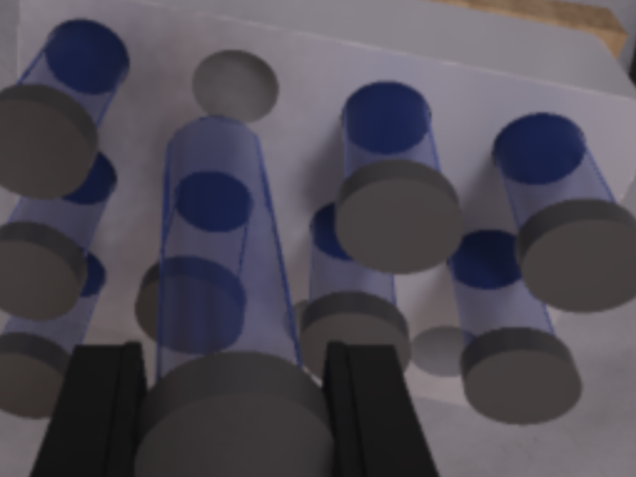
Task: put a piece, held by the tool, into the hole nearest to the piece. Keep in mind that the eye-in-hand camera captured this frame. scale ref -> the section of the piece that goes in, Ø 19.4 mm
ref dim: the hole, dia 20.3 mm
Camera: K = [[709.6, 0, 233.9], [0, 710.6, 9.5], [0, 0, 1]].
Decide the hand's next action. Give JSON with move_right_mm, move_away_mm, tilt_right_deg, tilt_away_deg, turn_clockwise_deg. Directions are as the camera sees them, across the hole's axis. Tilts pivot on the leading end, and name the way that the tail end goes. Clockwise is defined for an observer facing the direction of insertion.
{"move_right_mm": 1.2, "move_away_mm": 0.9, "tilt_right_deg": -10, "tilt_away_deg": 6, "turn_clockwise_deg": 0}
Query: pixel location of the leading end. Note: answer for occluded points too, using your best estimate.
[213, 156]
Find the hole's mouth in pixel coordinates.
[235, 87]
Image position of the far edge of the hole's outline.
[227, 122]
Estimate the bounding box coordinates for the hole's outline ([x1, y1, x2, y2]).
[191, 49, 279, 124]
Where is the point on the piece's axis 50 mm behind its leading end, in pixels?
[229, 372]
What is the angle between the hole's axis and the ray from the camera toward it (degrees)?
33°
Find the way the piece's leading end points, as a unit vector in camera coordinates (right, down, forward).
[-0.07, -0.38, 0.92]
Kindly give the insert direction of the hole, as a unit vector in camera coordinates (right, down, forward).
[0.12, -0.44, 0.89]
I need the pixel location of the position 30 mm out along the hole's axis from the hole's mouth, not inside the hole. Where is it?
[216, 172]
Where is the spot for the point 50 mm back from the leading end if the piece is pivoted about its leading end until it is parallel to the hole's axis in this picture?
[159, 390]
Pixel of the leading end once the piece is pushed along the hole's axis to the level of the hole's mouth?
[230, 83]
